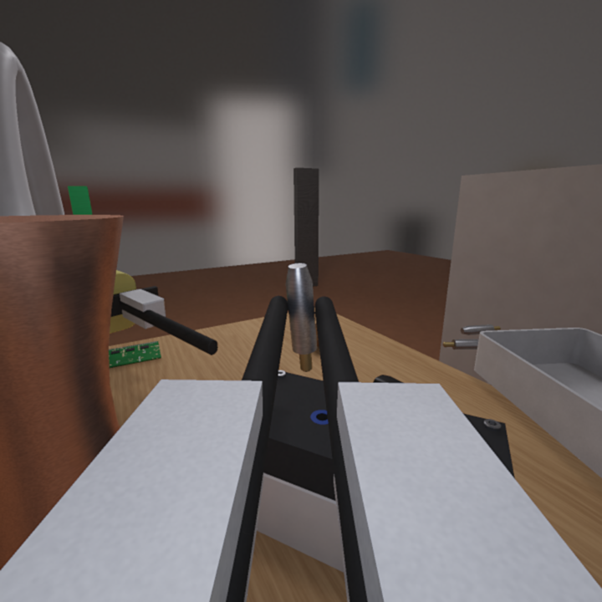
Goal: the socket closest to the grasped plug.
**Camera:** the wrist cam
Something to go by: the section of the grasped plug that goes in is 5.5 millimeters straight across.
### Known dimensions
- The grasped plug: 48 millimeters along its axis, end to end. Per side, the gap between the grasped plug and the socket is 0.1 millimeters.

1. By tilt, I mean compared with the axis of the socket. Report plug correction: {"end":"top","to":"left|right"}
{"end":"top","to":"right"}

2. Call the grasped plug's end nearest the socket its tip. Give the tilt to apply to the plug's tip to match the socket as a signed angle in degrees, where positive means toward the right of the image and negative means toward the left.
-4.0°

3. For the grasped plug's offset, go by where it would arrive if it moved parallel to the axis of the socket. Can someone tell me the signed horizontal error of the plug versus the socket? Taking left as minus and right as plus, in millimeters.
-7.2 mm

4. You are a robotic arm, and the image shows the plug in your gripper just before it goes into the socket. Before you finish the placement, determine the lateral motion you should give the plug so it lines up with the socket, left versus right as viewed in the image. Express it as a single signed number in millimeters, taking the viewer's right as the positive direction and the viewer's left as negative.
+7.2 mm

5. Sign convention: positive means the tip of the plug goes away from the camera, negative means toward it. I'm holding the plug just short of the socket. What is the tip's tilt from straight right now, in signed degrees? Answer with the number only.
4.4

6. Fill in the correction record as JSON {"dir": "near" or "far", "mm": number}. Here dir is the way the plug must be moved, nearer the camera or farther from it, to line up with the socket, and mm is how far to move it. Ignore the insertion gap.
{"dir": "near", "mm": 3.2}

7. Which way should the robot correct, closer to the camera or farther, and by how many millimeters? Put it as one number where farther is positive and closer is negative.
-3.2 mm

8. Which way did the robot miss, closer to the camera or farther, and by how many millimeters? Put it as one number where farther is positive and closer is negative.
+3.2 mm
